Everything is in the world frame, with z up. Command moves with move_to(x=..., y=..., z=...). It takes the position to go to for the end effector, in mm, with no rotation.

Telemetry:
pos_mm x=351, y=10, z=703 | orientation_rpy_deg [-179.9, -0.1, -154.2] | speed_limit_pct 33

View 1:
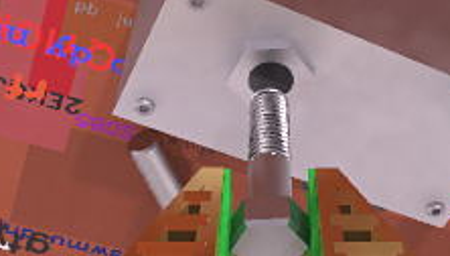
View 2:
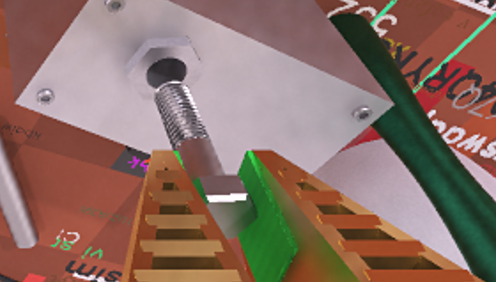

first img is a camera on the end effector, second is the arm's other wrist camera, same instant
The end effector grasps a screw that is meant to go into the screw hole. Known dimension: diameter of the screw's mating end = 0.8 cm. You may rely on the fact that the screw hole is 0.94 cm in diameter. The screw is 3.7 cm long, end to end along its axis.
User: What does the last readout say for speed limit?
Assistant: 33%
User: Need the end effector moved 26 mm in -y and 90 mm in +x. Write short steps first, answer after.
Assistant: Now at x=351, y=10, z=703
Move by x=90, y=-26, z=0
x: 351 + 90 = 441
y: 10 - 26 = -16
z: 703 + 0 = 703
=> move_to(x=441, y=-16, z=703)
